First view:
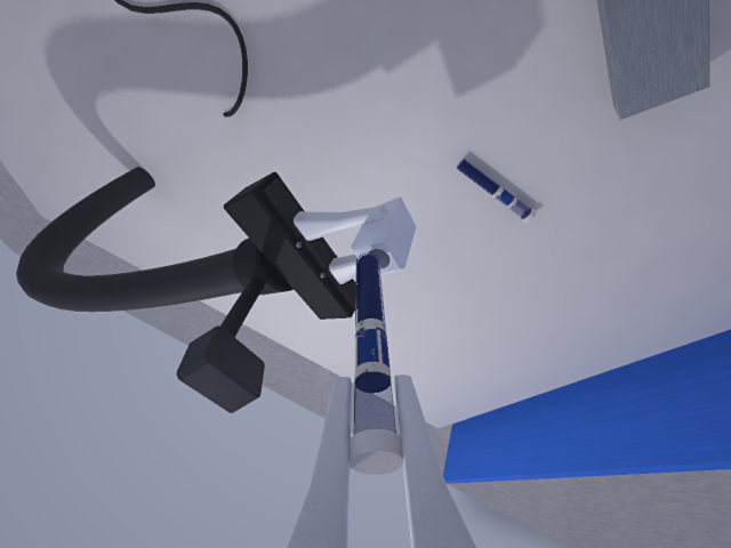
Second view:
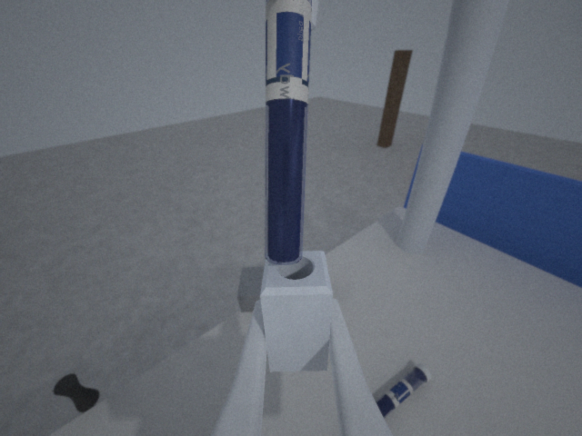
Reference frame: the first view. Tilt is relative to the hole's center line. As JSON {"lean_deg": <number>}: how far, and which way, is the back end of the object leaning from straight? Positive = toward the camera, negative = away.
{"lean_deg": 10}
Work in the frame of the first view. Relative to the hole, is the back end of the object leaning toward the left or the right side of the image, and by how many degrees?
Toward the right side, 14 degrees
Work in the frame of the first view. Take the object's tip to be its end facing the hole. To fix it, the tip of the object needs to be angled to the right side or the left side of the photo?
It needs to be angled to the right side.
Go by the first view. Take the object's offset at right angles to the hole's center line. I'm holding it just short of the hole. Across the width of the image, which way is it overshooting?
To the left.
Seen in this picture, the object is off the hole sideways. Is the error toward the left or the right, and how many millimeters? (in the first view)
Toward the left, 6 mm
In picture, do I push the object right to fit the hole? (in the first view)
Yes
